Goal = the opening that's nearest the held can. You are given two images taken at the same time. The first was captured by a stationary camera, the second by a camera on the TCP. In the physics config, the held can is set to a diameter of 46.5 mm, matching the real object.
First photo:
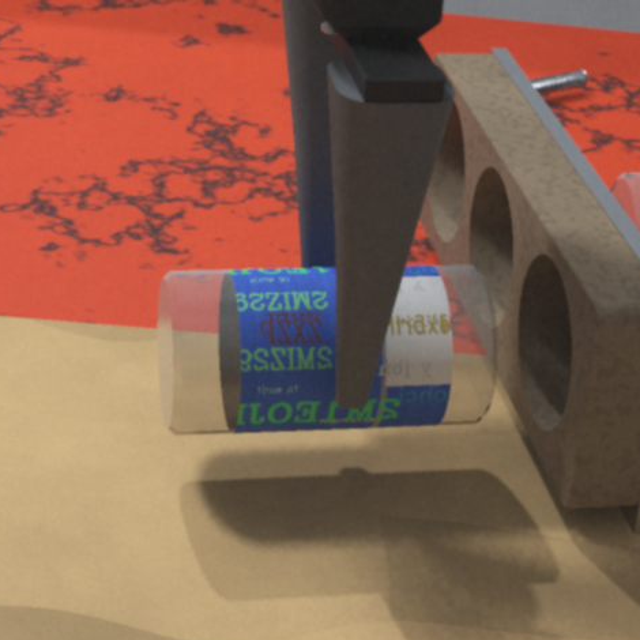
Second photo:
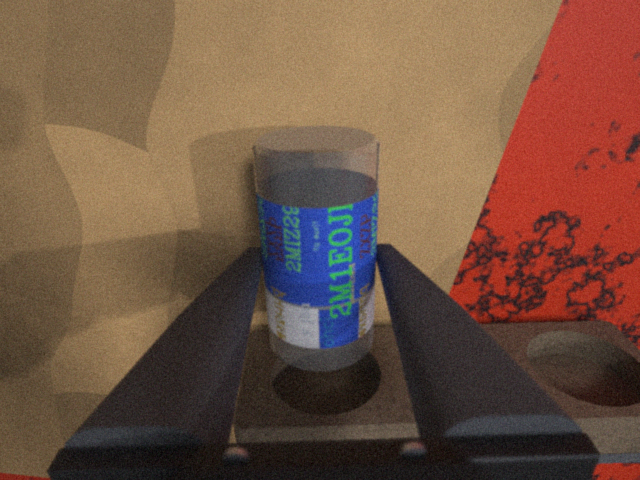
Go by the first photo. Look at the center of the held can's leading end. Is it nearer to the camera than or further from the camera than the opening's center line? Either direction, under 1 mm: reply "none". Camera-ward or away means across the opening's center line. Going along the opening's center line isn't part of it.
nearer

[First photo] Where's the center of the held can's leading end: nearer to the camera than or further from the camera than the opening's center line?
nearer
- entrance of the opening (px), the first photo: [543, 342]
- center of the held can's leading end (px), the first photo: [477, 344]
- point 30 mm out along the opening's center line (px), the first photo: [445, 345]
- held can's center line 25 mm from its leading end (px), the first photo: [394, 346]
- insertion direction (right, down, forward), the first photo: [0.98, -0.03, 0.20]
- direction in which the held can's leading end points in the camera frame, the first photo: [0.98, -0.03, 0.20]
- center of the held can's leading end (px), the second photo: [321, 338]
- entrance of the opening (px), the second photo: [325, 372]
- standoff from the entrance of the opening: 20.7 mm
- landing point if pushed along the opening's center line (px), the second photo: [322, 373]
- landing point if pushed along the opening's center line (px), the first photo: [545, 342]

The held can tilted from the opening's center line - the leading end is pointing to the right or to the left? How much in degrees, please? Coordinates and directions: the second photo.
0 deg
